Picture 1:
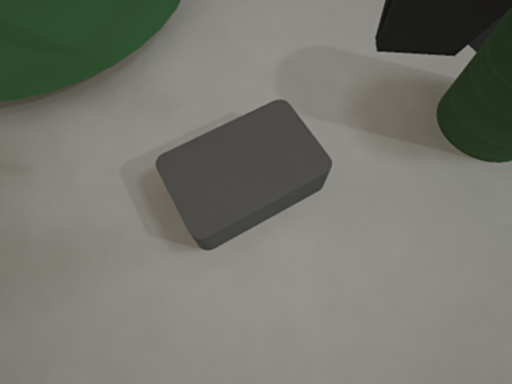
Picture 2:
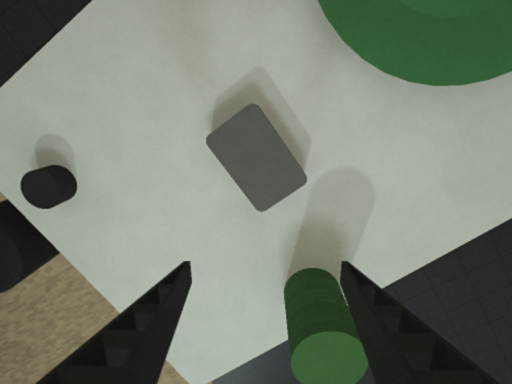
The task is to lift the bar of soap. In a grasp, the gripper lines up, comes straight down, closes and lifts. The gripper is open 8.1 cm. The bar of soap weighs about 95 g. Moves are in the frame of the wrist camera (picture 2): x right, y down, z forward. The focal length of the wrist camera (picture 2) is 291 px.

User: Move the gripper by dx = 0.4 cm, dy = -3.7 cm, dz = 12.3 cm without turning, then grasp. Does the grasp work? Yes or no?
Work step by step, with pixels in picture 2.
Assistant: Open fingertips: (223, 199) and (307, 198)
Their height above the table: 1.2 cm
Way in: clear.
The fingers overlap it by 1.3 cm from their tips.
They meet a corner or a slope.
That's too steep for friction to hold.
Answer: No
